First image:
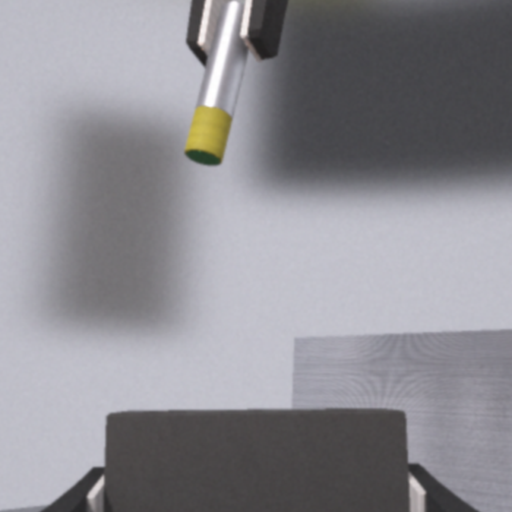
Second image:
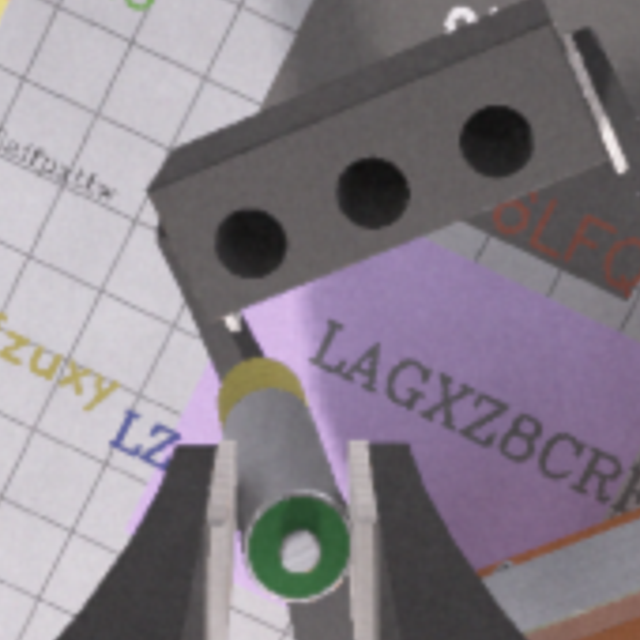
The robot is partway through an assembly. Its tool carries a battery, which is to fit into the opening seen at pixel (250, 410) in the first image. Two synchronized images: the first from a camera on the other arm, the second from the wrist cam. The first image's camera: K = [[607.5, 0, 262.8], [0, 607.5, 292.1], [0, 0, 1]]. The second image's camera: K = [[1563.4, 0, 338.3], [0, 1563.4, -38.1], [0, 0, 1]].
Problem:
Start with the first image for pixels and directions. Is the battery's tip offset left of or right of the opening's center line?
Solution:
left
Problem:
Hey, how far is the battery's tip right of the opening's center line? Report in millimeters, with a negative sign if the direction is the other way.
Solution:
-12.3
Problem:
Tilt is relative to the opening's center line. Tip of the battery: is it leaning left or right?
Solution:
Left.
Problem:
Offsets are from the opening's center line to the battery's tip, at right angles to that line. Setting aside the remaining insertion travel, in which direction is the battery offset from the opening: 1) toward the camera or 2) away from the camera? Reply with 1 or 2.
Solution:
1
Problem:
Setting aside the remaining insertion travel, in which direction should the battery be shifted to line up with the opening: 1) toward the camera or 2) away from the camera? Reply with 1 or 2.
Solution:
2
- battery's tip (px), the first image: (203, 158)
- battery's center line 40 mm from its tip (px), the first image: (235, 26)
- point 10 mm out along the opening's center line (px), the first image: (249, 370)
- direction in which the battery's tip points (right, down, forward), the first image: [-0.21, 0.96, -0.17]
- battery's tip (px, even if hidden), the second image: (260, 400)
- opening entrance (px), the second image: (372, 193)
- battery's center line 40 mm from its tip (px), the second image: (294, 531)
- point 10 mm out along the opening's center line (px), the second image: (369, 211)
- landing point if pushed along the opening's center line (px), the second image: (308, 232)
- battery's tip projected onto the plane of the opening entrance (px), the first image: (201, 411)
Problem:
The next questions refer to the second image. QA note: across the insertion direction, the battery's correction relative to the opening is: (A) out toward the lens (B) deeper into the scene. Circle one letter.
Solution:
A
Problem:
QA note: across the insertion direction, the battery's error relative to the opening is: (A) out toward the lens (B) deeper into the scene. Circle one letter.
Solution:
B
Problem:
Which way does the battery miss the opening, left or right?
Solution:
left
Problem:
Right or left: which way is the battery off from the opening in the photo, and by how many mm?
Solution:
Left, 8.7 mm
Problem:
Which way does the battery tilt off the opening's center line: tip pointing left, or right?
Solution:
left
